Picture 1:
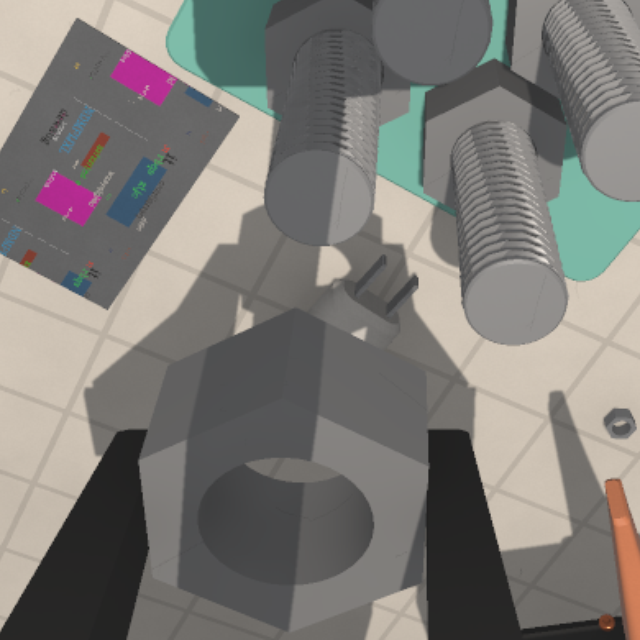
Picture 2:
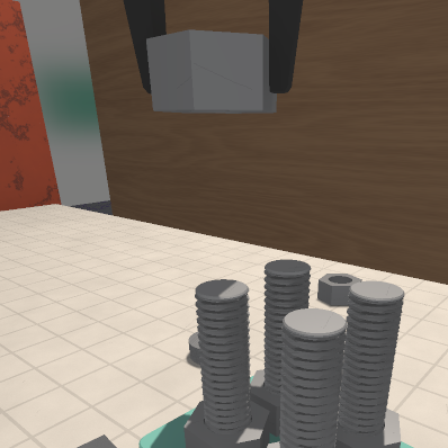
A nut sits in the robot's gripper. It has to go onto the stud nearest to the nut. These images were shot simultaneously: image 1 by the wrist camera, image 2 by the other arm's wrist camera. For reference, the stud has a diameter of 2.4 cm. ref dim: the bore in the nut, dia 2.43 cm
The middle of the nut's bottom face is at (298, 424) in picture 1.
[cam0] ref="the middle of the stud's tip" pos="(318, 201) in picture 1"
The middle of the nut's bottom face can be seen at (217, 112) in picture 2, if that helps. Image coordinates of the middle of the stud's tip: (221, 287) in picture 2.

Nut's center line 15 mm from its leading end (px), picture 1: (289, 495)
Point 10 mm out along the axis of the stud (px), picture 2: (220, 265)
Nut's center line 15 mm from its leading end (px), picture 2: (215, 61)
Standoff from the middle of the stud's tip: 67 mm
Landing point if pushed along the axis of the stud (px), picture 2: (224, 289)
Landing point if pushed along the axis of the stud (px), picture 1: (327, 209)
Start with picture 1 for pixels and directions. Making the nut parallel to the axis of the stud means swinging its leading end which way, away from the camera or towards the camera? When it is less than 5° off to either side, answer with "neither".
neither
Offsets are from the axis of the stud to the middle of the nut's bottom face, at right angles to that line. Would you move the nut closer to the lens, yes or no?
Yes
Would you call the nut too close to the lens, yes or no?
No
